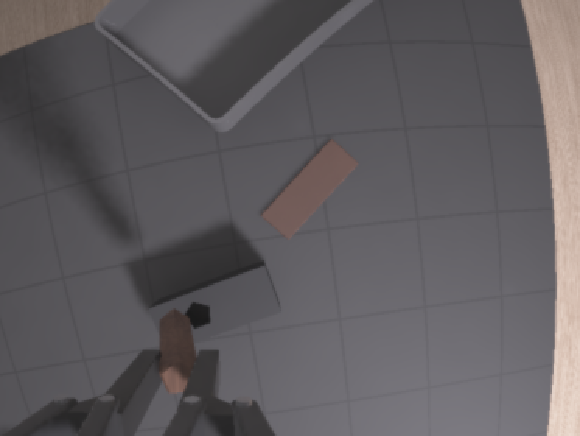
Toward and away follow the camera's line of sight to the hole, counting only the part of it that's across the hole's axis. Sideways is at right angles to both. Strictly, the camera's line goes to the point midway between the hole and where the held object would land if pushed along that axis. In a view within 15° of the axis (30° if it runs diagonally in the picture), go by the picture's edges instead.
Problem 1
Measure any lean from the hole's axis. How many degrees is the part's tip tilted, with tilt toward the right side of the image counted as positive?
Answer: -11°
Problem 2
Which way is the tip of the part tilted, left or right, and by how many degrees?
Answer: Left, 11 degrees
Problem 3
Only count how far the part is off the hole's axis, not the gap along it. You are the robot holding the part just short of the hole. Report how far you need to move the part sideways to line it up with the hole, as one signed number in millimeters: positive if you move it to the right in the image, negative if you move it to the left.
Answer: +8.9 mm
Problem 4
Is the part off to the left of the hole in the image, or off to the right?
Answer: It's off to the left.
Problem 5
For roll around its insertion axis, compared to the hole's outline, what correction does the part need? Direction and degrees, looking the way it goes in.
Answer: Counterclockwise 20°
